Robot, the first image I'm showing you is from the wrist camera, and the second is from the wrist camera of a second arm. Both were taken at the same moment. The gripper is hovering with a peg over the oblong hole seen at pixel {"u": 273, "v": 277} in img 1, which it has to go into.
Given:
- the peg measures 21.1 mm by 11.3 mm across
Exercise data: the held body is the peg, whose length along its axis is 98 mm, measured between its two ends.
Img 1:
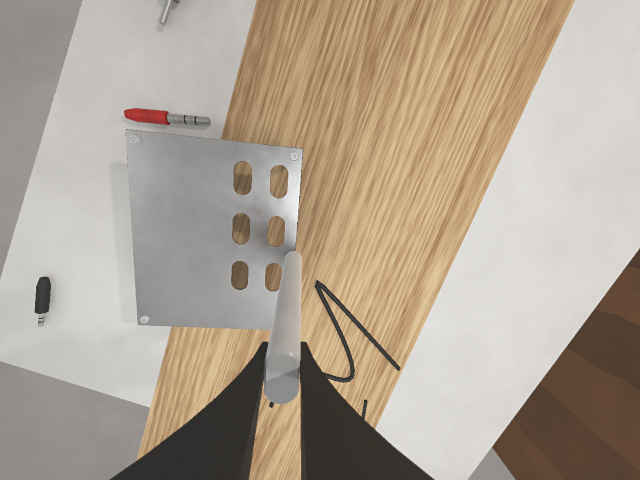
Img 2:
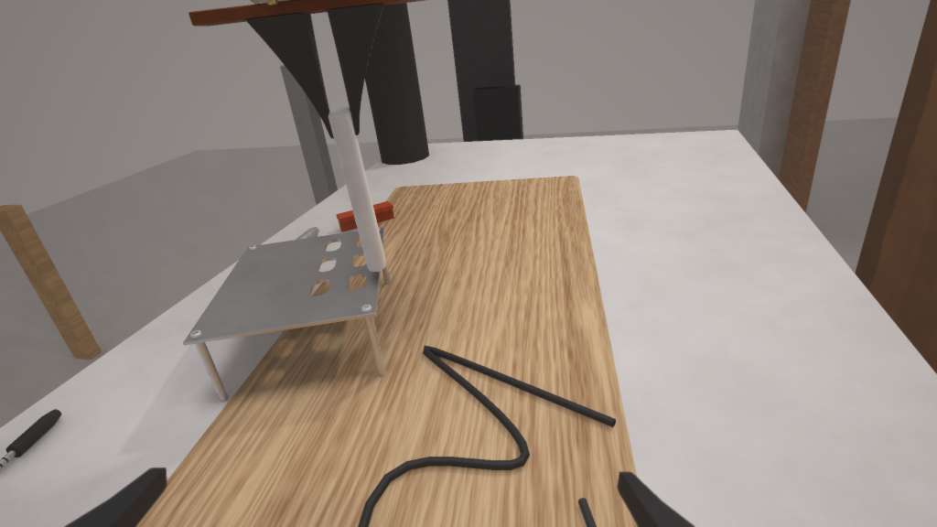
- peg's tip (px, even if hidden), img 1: [293, 265]
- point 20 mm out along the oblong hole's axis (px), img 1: [270, 289]
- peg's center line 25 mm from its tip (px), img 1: [291, 281]
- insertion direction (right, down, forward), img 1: [-0.09, -0.22, 0.97]
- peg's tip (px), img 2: [377, 264]
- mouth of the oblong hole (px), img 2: [356, 281]
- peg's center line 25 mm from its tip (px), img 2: [368, 229]
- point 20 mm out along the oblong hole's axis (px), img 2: [350, 253]
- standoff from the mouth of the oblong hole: 5 mm
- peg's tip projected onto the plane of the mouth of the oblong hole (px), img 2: [378, 270]
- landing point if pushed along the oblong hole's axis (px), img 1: [293, 263]
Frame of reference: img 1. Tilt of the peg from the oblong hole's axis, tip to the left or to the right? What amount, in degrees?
right, 1°
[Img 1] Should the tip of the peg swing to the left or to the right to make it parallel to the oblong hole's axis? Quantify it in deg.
left, 1°
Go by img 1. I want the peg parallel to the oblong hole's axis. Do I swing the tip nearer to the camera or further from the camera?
further
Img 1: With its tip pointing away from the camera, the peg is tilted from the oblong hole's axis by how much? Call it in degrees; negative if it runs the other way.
-4
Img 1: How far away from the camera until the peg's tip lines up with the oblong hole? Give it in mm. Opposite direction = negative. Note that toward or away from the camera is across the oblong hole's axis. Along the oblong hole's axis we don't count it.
+13
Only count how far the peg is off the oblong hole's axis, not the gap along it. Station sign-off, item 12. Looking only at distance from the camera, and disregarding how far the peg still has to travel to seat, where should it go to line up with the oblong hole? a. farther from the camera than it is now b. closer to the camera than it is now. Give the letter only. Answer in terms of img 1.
a
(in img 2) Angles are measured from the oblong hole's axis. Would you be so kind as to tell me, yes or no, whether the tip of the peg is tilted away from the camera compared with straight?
Yes
